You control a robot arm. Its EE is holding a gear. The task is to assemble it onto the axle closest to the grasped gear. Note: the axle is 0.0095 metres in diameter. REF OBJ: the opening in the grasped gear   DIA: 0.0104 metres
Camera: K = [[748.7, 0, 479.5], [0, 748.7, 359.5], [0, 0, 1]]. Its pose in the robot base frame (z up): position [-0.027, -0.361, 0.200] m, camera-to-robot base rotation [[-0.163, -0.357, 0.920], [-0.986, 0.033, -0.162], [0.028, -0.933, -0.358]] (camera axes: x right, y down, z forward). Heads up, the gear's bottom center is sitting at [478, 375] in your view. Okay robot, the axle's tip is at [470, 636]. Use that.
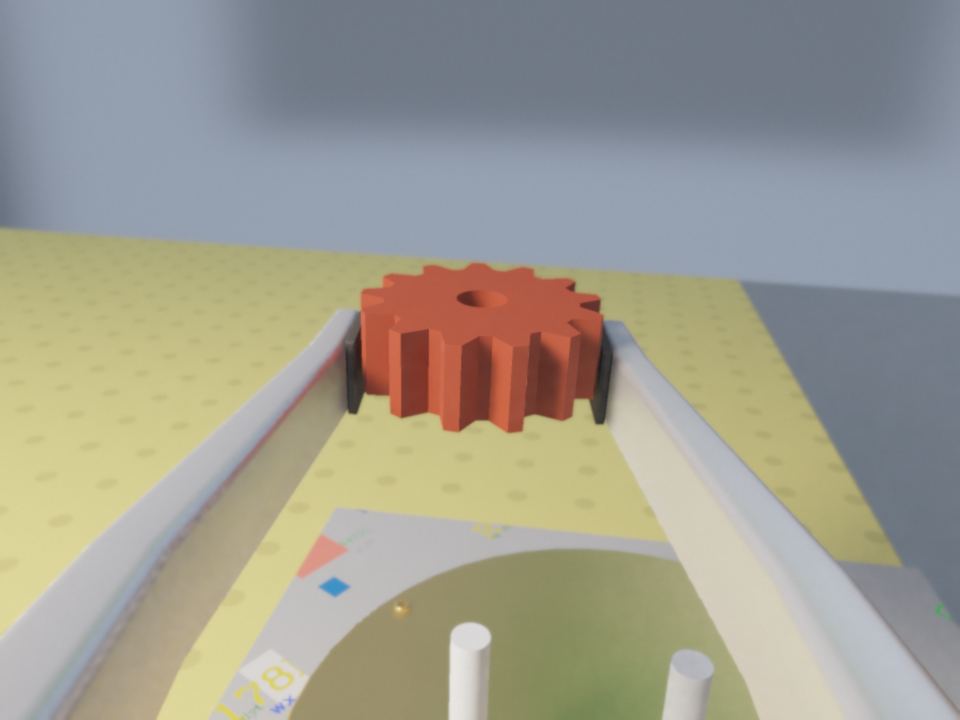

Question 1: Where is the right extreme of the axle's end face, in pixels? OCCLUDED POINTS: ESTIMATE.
[490, 637]
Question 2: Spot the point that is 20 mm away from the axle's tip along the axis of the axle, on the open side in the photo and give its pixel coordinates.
[472, 566]
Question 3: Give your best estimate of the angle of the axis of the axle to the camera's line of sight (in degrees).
49 deg
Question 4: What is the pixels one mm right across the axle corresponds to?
4.2
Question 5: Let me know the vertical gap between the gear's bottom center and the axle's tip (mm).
66.3 mm
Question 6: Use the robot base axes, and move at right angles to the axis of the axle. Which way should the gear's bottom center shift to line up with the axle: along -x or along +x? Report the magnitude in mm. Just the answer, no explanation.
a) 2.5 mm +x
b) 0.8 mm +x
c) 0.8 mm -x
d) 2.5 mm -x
d
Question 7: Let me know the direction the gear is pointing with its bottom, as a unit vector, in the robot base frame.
[0.06, 0.00, -1.00]
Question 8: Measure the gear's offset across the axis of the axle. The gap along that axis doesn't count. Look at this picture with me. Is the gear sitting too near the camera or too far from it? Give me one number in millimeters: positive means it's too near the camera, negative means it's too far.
-2.6 mm
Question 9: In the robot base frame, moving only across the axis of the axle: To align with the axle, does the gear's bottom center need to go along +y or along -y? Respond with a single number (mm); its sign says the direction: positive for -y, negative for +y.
-0.5
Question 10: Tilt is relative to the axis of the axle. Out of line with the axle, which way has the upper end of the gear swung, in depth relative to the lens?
Toward the lens
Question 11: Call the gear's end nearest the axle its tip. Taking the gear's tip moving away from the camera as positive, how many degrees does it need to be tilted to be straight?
-3°
